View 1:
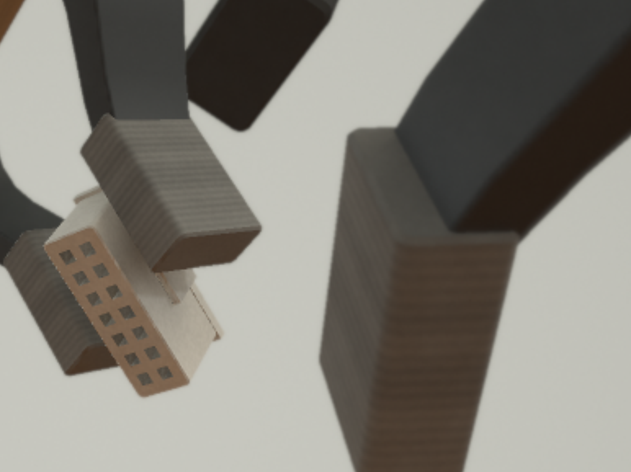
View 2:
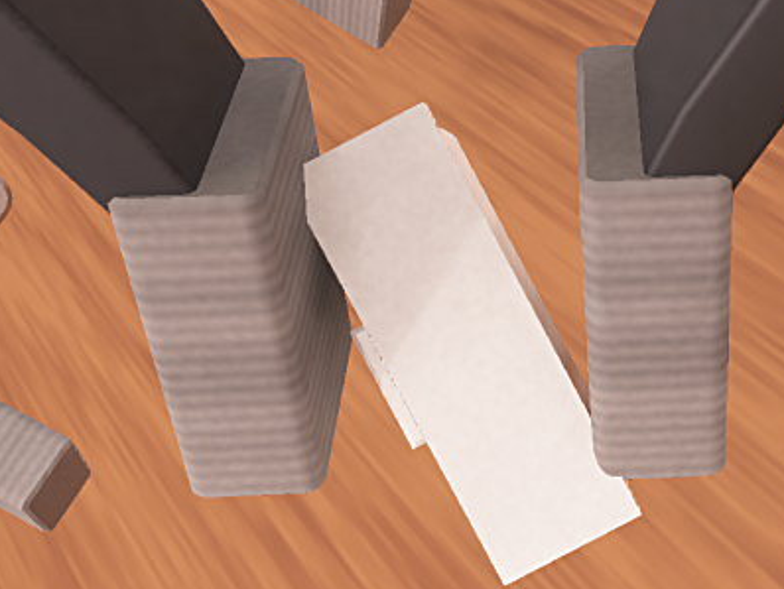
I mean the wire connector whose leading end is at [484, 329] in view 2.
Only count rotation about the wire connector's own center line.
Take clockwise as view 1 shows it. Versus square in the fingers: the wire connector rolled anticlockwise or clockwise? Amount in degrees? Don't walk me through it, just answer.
clockwise, 25.3 deg

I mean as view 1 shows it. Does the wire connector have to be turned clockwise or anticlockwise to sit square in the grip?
anticlockwise

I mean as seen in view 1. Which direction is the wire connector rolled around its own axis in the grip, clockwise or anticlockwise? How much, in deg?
clockwise, 25.3 deg
